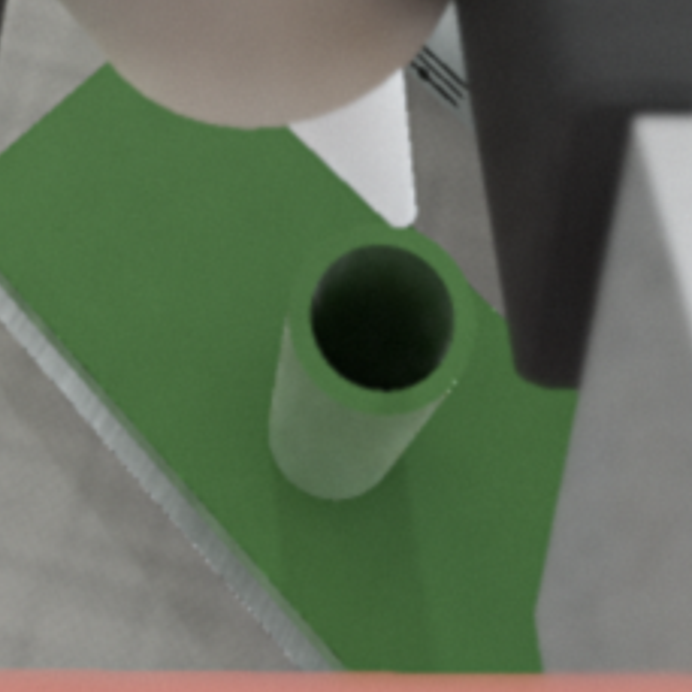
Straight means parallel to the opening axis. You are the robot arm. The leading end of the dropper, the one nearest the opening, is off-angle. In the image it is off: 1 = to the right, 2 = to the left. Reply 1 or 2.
1
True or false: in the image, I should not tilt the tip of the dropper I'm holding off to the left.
False
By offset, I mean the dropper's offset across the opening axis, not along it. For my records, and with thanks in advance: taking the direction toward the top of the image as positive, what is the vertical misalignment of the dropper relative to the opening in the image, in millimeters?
+4.3 mm
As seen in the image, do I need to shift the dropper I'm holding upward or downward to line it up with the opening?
downward
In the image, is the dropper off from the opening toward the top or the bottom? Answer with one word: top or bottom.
top
